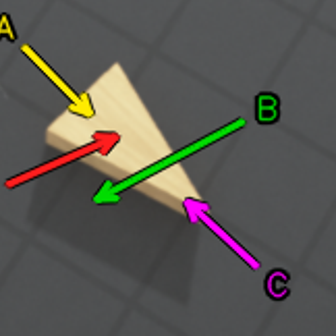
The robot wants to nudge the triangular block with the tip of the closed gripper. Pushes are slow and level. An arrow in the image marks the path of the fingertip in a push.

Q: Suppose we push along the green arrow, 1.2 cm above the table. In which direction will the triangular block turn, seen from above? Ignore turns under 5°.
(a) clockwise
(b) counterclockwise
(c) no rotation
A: a
